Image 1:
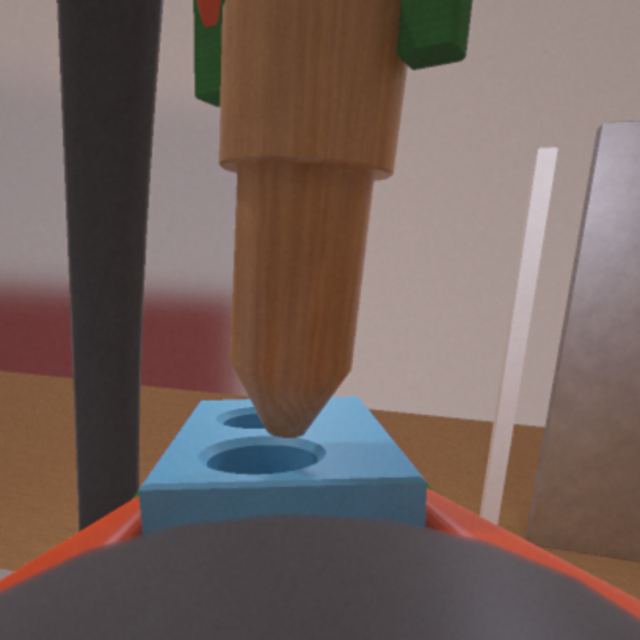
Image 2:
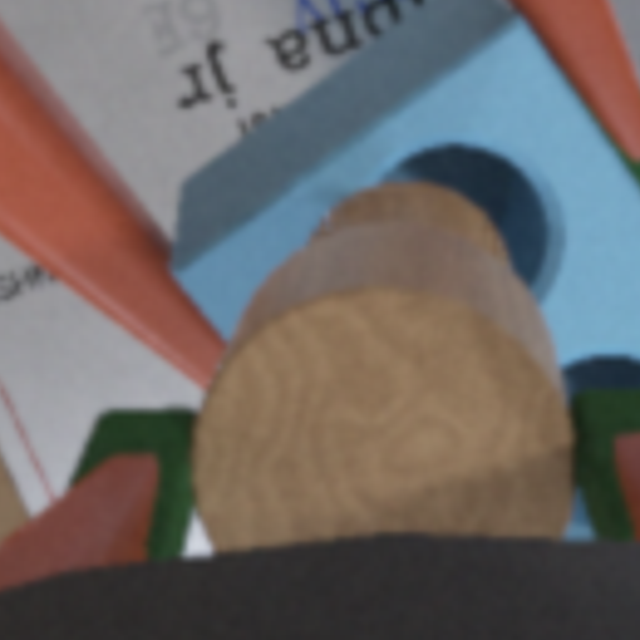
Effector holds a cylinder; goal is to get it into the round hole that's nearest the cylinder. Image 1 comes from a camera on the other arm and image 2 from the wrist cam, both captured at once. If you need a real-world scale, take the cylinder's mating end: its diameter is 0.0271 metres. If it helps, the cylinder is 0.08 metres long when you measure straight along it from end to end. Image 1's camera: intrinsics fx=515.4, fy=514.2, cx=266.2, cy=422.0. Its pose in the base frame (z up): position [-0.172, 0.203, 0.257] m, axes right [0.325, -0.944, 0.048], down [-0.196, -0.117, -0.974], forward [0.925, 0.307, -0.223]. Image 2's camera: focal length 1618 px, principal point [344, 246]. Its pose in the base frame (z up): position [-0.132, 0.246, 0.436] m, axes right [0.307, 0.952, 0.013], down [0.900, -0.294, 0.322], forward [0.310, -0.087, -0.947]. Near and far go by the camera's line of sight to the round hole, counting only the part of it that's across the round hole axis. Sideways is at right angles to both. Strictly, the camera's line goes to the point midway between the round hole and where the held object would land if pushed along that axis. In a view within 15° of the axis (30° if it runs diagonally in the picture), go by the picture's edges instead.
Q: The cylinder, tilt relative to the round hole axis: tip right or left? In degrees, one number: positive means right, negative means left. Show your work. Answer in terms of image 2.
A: Tip at [408, 254]
50 mm back along its center line: [394, 368]
If it were straight, that would be at [458, 379]
The difference has a component of 53.6 px left
At about 9.44 px/mm, that's 53.6 / 9.44 = 5.7 mm
Its back end leans asin(5.7 / 50) = 7° that way, so its tip points right
Answer: 7

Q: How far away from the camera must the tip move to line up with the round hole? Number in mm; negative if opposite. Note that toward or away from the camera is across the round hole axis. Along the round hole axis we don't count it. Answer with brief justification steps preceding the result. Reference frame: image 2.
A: Image 2: tip at [408, 254], round hole at [455, 241]
Image 1: tip at [285, 430], round hole at [261, 452]
Let g be the gap along the axis, d the offset away from image 2's camera, and s the offset to the right in image 2
s ≈ -6.6 mm
In image 2 it looks -1.4 mm out along the axis: 0.29 g + 0.96 d + 0.05 s = -1.4
In image 1 it looks 4.9 mm out along the axis: 0.95 g + 0.29 d + 0.07 s = 4.9
Solving: g = 6.6 mm, d = -3.1 mm
Answer: 3.1

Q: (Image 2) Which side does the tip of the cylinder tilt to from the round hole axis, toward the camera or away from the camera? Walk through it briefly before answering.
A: Tip at [408, 254]
50 mm back along its center line: [394, 368]
If it were straight, that would be at [458, 379]
The difference has a component of 35.1 px toward the camera
At about 8.88 px/mm, that's 35.1 / 8.88 = 4.0 mm
Its back end leans asin(4.0 / 50) = 5° that way, so its tip points away from the camera
Answer: Away
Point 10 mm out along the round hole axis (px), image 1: [260, 413]
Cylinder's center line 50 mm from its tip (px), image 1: [303, 198]
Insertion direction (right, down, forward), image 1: [0.04, 0.97, 0.24]
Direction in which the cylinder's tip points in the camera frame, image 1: [-0.06, 0.94, 0.34]
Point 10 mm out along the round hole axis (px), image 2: [465, 261]
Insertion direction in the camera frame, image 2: [-0.07, -0.26, 0.96]
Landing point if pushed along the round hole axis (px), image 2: [403, 242]
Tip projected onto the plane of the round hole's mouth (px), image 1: [286, 457]

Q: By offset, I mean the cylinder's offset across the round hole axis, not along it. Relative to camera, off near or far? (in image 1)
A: Near

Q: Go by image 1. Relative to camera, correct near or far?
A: Far
